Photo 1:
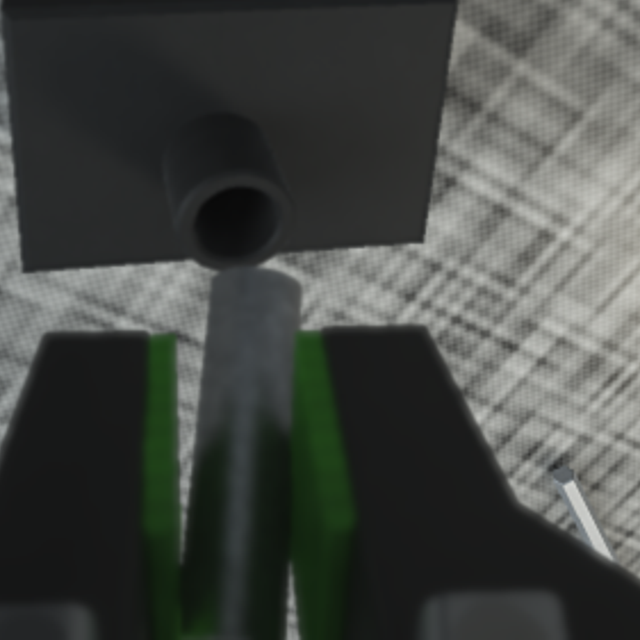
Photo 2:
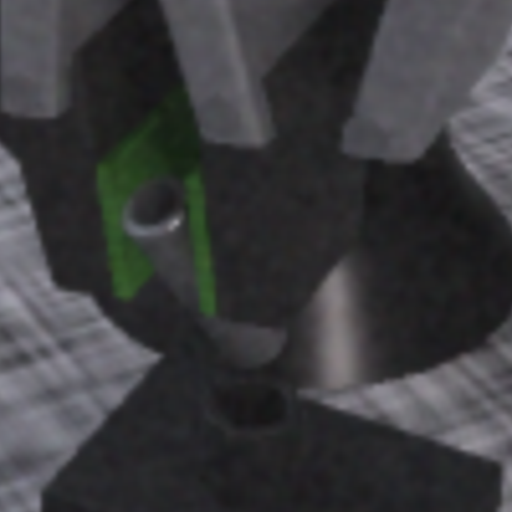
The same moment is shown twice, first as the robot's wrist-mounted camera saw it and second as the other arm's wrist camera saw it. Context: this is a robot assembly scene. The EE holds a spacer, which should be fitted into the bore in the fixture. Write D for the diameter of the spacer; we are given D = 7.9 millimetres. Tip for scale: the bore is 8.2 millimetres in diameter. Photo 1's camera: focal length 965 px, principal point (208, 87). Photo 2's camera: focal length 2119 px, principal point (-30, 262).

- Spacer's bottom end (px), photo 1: (256, 287)
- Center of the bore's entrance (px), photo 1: (237, 224)
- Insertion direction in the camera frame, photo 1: [-0.15, -0.44, 0.88]
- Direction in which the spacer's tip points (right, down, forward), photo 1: [0.10, -0.80, 0.59]
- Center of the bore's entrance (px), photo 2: (252, 401)
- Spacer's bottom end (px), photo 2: (254, 337)
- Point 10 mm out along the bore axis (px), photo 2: (254, 332)
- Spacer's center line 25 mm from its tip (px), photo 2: (162, 217)
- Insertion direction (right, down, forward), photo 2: [0.05, 0.82, 0.57]
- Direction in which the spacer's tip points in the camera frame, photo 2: [0.48, 0.53, 0.70]
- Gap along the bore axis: 9.4 mm
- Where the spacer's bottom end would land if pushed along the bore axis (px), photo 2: (252, 402)
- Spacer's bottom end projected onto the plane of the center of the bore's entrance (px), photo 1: (237, 225)
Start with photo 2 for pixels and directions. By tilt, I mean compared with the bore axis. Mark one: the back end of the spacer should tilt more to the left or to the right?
right
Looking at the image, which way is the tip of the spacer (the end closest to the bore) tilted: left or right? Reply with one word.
right
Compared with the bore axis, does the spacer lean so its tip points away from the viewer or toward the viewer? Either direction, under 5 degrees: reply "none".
Away
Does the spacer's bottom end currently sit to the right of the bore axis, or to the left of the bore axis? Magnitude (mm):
0.0 mm
